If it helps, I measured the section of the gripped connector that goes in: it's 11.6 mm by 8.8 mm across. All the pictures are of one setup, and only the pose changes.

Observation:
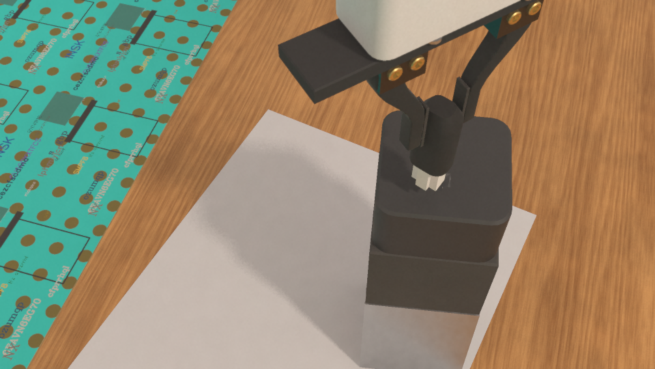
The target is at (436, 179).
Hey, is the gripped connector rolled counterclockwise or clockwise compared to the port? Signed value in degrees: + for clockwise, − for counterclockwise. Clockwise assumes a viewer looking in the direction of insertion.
30

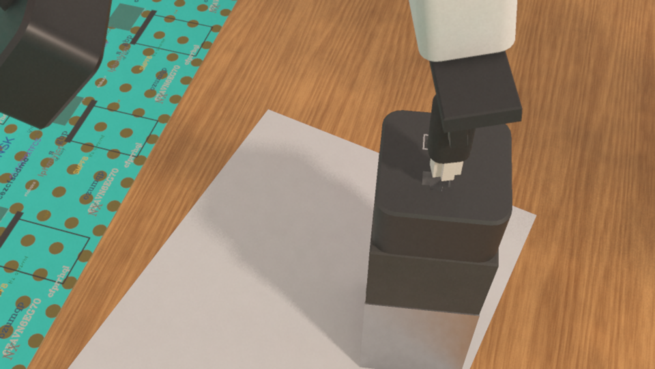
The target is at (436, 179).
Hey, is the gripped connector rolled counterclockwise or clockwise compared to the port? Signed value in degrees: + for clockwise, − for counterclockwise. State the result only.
-12
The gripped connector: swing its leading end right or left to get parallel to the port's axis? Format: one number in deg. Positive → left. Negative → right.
1

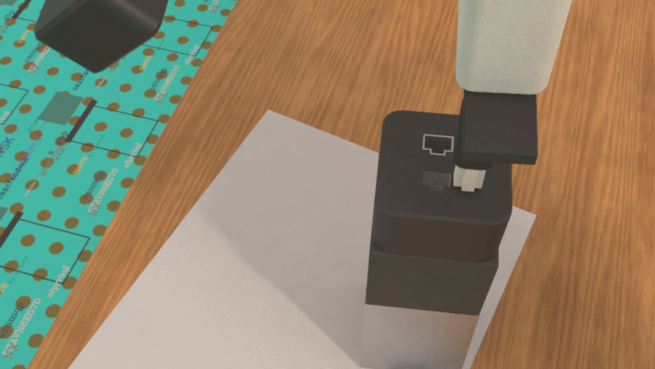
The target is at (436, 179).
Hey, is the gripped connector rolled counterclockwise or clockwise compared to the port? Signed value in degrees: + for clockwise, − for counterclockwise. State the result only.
0

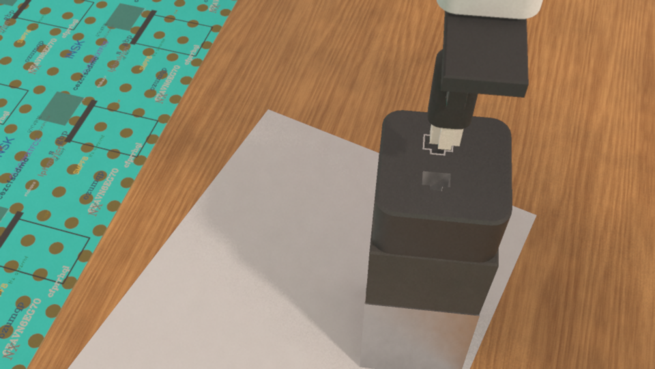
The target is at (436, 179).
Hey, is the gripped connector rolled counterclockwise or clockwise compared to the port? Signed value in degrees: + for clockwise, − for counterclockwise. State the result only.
0
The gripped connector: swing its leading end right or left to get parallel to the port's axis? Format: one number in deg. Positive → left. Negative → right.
0

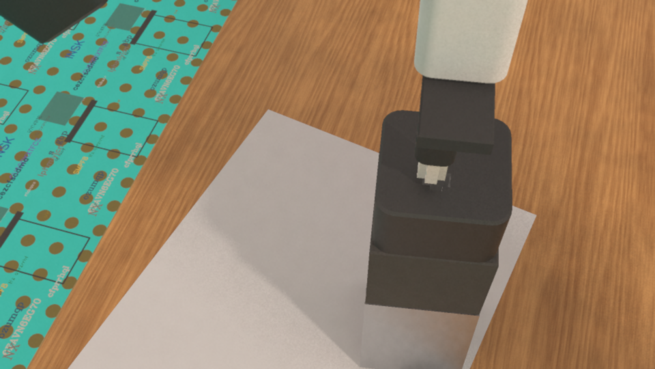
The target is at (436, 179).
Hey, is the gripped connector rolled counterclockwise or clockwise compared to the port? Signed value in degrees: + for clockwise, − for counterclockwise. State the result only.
1
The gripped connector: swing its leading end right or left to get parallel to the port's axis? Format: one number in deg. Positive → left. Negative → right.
0

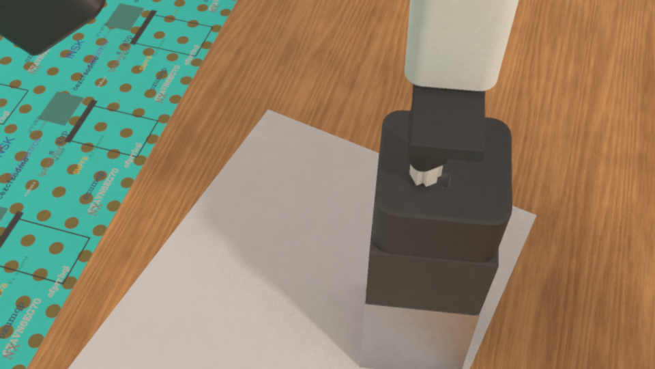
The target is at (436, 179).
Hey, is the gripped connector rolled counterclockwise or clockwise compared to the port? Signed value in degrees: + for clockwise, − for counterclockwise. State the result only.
-30
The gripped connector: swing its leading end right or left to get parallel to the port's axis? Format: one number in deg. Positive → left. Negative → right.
1
